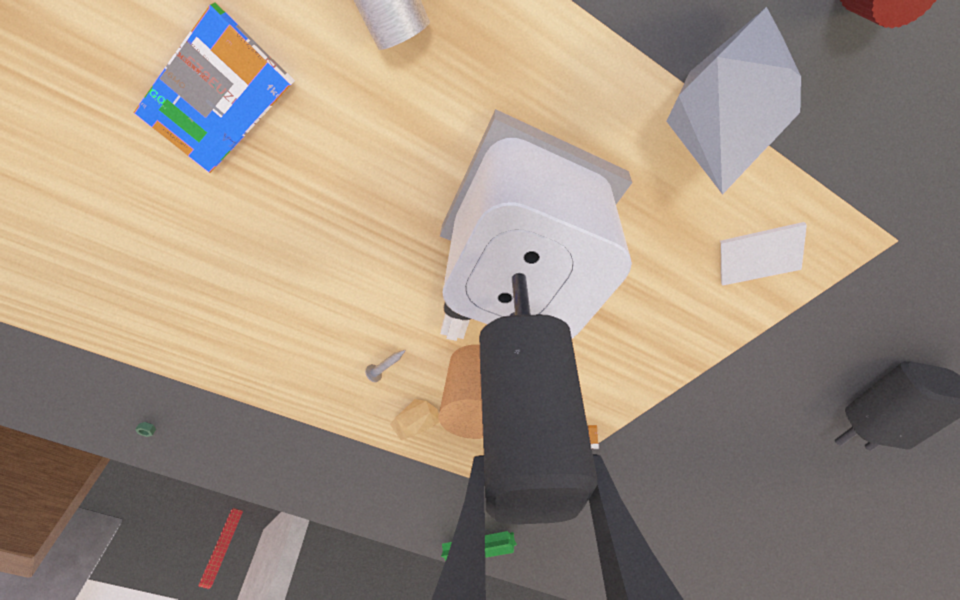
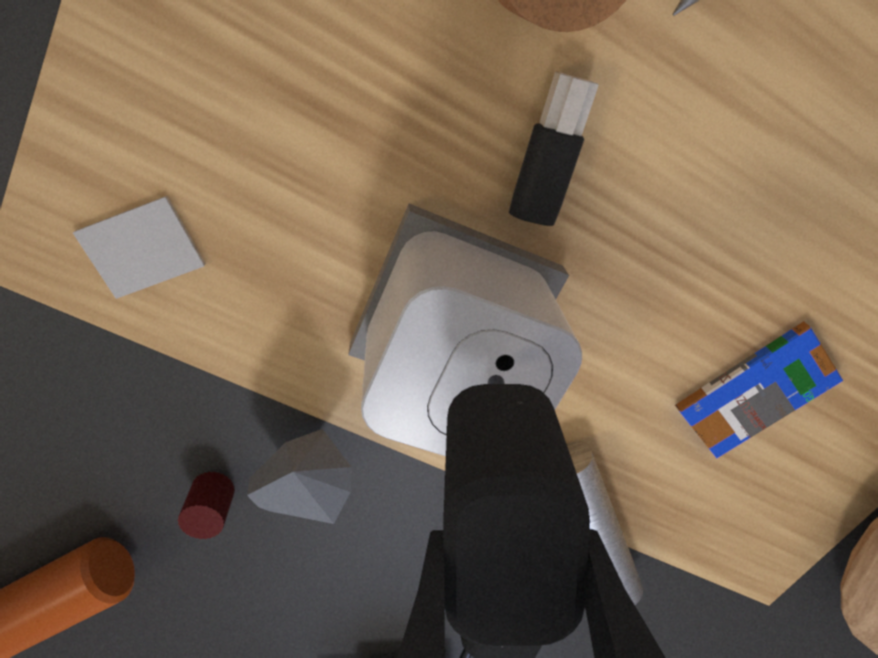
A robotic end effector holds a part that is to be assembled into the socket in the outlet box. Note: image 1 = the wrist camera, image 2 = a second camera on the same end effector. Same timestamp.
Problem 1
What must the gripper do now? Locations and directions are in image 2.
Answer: Tilt the part's back end 3 degrees right and 11 degrees farther from the camera, pivoting on its leading end. Turn it 24 degrees clockwise, as seen from its back end. Move the part 1.3 mm closer to the camera. Then push it straight in.
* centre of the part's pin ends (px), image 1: [517, 296]
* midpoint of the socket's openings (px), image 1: [517, 278]
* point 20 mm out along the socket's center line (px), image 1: [517, 322]
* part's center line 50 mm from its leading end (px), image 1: [533, 457]
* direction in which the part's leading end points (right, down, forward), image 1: [-0.04, -0.80, 0.61]
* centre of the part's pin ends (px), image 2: [495, 416]
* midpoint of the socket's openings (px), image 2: [489, 391]
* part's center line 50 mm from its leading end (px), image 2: [510, 531]
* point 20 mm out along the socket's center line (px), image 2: [500, 435]
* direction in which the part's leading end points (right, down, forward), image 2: [0.03, -0.30, 0.95]
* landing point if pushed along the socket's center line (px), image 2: [490, 394]
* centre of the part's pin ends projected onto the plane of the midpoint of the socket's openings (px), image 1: [517, 275]
